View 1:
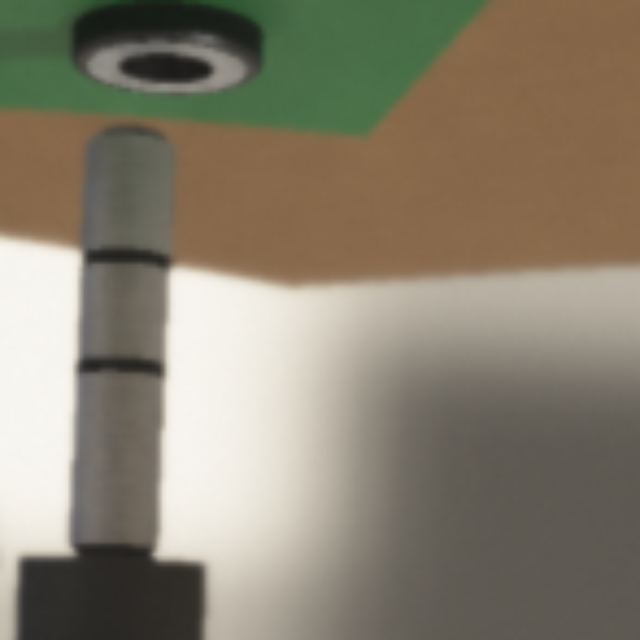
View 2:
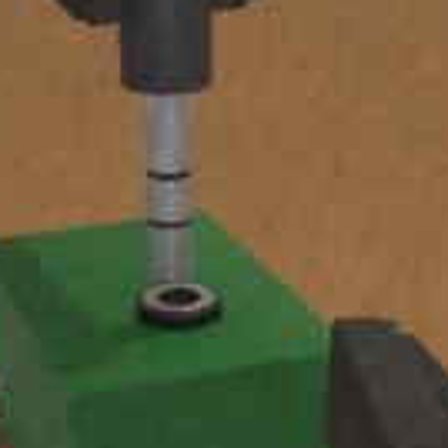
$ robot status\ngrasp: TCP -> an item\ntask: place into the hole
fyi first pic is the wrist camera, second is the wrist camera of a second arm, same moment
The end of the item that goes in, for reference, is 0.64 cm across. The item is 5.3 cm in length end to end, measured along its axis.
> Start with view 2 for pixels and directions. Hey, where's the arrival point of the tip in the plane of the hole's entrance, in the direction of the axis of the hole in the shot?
(171, 304)
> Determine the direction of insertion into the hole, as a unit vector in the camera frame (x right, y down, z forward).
[0.02, 0.91, 0.41]
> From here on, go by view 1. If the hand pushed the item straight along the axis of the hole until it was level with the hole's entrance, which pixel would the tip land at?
(134, 75)
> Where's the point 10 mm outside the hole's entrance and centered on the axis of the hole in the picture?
(160, 205)
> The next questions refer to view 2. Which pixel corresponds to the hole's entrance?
(179, 297)
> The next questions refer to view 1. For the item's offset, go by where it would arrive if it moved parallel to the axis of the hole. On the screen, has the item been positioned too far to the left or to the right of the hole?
It has been positioned too far to the left.
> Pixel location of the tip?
(131, 134)
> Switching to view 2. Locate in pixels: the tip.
(170, 277)
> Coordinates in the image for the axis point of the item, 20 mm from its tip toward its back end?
(168, 150)
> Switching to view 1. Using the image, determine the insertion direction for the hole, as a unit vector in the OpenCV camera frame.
[0.04, -1.00, -0.03]
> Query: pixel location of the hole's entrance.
(166, 68)
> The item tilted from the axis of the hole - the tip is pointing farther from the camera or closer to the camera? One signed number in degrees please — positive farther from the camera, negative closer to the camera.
0
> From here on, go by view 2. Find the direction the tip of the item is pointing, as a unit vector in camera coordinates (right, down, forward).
[0.02, 0.91, 0.41]
